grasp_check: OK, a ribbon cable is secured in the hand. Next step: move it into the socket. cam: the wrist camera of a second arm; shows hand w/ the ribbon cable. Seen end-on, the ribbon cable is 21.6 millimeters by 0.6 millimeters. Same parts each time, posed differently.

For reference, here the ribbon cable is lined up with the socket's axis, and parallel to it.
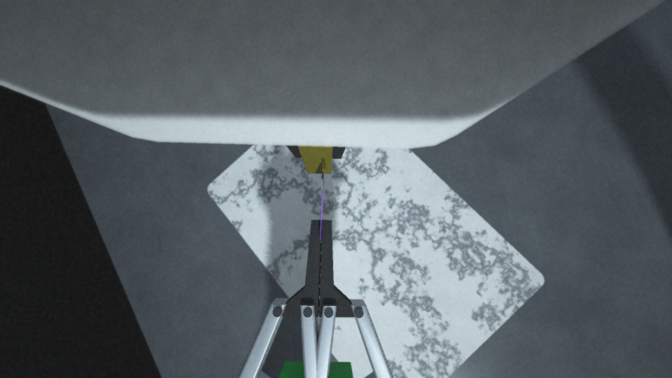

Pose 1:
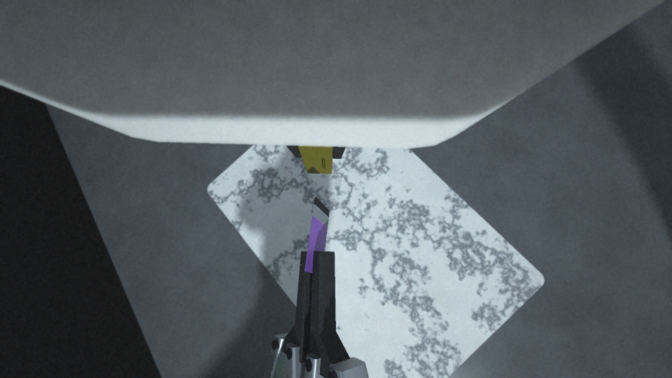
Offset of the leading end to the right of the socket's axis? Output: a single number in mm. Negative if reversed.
0.3
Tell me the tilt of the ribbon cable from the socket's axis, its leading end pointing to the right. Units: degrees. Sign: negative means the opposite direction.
5.1
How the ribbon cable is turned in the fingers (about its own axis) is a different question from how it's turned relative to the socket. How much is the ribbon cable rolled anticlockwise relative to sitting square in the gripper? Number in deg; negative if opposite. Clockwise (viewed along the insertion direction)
-31.6
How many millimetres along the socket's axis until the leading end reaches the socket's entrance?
24.5 mm
